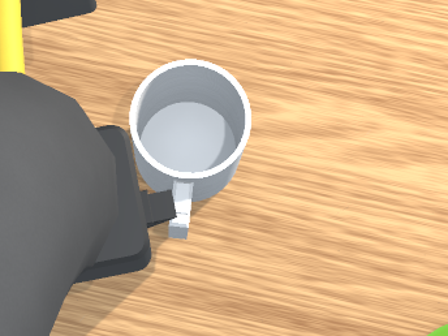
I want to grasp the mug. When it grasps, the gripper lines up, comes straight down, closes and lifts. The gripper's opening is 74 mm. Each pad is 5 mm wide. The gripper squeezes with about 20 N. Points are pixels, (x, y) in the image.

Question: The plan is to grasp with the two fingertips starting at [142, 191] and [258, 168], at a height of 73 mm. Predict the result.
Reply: It's held firmly, and lifts cleanly.
